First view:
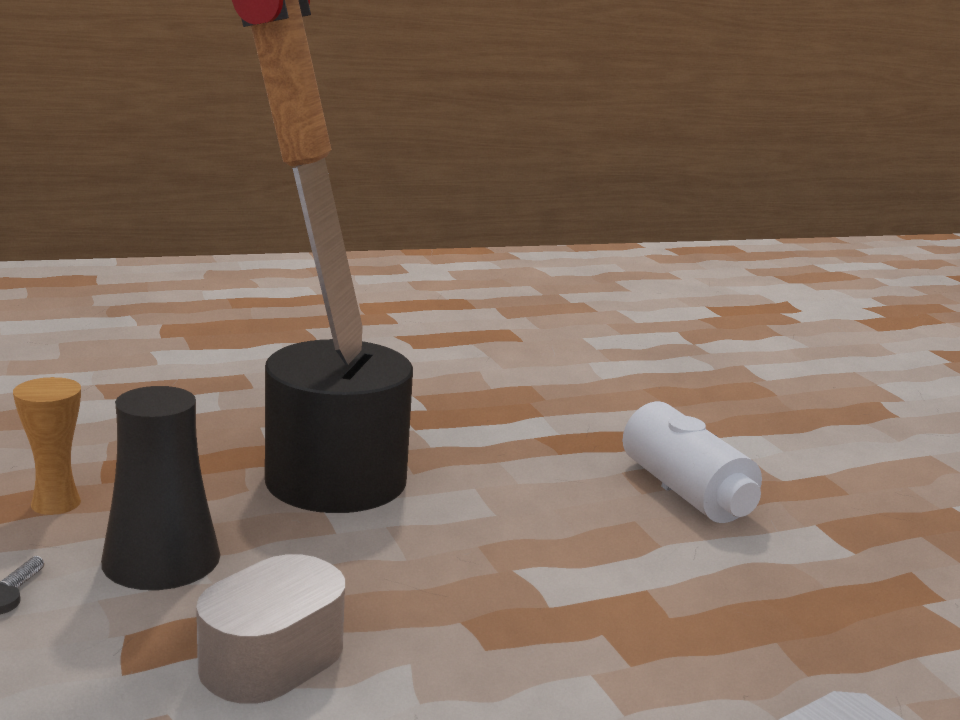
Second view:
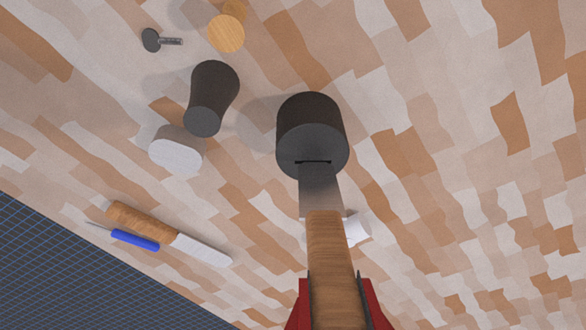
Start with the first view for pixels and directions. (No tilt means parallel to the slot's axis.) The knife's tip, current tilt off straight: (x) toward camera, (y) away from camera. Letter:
x
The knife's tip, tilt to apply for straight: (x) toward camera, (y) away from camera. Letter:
y
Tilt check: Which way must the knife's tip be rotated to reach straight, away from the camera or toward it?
The tip must be rotated 3° away from the camera.
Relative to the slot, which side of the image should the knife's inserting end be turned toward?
Left
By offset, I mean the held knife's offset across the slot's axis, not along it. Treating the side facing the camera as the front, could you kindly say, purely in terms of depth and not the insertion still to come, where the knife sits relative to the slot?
Behind it
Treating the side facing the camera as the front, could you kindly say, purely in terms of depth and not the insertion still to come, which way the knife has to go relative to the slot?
Toward the front
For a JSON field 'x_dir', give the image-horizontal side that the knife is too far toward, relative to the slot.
left
